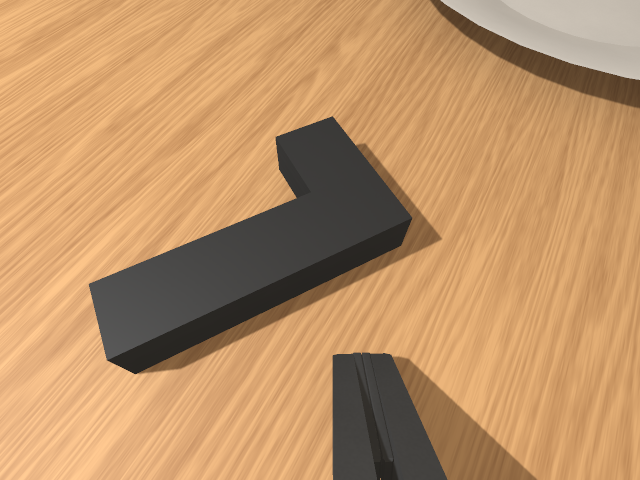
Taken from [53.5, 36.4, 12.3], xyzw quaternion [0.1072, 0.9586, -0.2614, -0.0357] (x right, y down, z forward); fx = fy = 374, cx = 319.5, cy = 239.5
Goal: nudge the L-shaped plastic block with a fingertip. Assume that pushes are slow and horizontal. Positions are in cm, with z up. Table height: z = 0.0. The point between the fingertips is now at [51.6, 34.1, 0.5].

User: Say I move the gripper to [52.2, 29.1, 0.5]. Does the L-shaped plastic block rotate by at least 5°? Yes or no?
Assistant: Yes

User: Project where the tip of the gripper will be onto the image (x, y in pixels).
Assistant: [305, 229]

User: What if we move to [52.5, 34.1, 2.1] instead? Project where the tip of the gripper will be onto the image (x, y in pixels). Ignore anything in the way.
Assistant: [334, 355]

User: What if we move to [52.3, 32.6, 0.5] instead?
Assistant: [326, 318]

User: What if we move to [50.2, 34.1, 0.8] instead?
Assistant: [405, 349]

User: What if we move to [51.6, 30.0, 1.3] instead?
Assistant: [329, 235]

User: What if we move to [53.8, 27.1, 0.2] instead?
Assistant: [256, 199]
